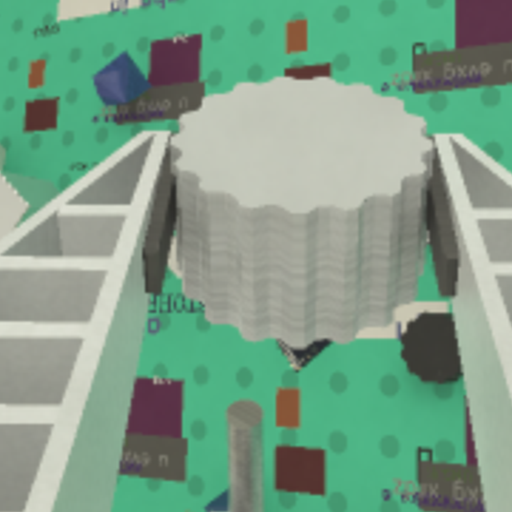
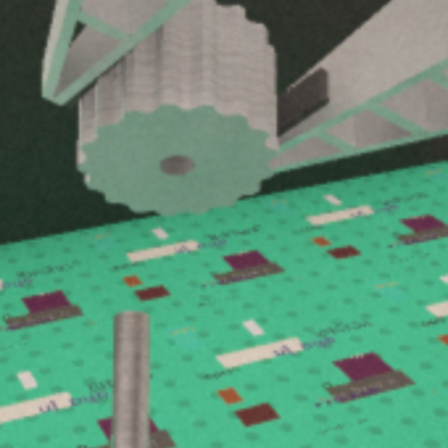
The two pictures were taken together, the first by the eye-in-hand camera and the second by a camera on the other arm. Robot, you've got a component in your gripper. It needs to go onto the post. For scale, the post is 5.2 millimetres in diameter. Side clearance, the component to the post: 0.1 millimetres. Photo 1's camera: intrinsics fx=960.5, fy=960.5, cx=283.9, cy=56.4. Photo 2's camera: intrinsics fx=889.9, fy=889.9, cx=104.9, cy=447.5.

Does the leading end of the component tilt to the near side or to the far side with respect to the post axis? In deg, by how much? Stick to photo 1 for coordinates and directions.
0.0°
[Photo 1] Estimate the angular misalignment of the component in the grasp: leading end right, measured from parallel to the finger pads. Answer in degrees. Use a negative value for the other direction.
0.0
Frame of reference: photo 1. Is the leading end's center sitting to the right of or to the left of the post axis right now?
right
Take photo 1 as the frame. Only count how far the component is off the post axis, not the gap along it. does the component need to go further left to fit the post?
yes
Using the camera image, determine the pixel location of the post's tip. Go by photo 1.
(244, 413)
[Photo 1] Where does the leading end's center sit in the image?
(300, 260)
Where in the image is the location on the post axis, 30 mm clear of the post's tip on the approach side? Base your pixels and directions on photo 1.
(239, 238)
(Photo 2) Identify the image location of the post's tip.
(132, 318)
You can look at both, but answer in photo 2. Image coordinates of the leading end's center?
(176, 165)
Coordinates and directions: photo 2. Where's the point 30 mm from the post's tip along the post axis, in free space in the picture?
(135, 133)
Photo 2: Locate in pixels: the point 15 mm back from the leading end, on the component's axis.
(176, 82)
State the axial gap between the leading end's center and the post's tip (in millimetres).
27.1 mm
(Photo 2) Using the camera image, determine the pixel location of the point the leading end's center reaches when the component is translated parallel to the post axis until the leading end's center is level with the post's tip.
(176, 329)
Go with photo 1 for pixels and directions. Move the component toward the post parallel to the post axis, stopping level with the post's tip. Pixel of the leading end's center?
(299, 417)
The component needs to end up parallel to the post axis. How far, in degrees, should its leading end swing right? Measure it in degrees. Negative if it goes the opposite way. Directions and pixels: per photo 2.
0.0
